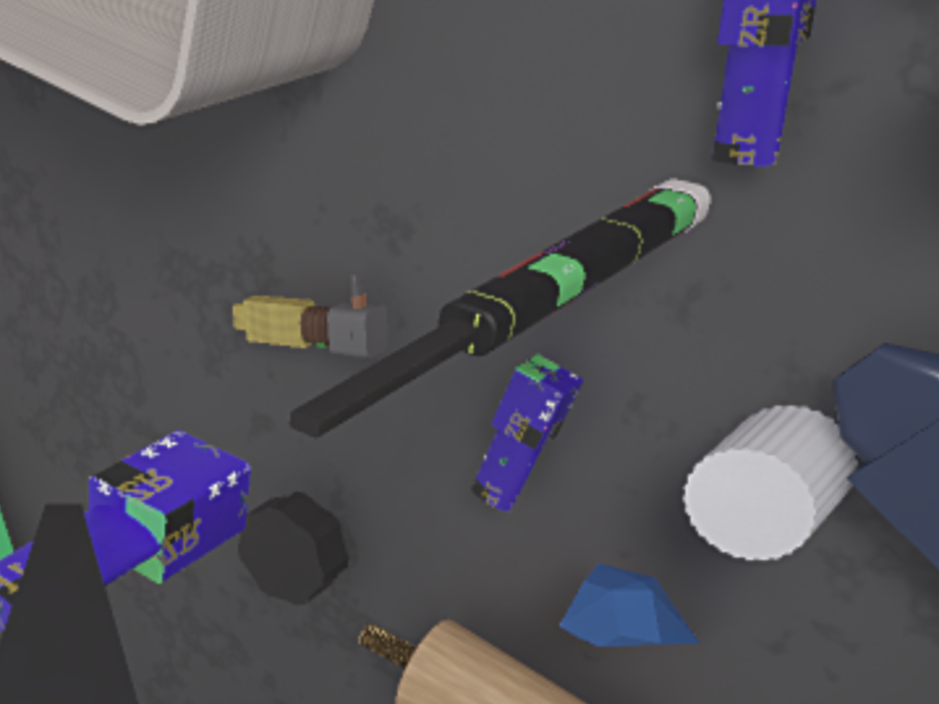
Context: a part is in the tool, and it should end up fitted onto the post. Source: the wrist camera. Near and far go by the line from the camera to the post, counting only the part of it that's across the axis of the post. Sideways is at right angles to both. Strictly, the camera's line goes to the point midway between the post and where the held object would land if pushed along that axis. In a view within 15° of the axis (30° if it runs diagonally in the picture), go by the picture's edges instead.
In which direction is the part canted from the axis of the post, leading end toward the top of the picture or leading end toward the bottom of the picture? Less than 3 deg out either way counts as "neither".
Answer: neither
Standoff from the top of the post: 23 mm
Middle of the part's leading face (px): (211, 479)
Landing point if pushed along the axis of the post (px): (304, 424)

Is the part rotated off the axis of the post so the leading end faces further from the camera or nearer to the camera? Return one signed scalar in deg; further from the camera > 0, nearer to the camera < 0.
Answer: 0.0
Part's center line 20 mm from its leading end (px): (115, 535)
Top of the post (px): (304, 424)

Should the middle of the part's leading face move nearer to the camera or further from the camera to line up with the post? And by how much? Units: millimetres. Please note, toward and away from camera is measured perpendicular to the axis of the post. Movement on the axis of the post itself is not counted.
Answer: 0 mm
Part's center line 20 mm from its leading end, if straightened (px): (115, 535)
